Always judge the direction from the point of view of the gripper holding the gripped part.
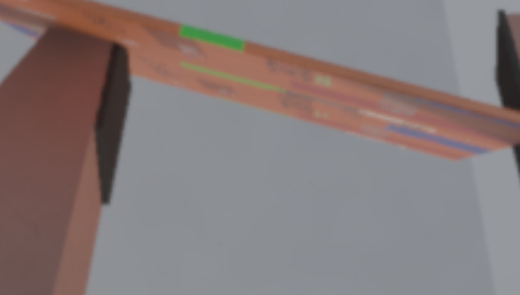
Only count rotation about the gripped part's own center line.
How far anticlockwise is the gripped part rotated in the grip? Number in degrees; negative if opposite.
-16.0
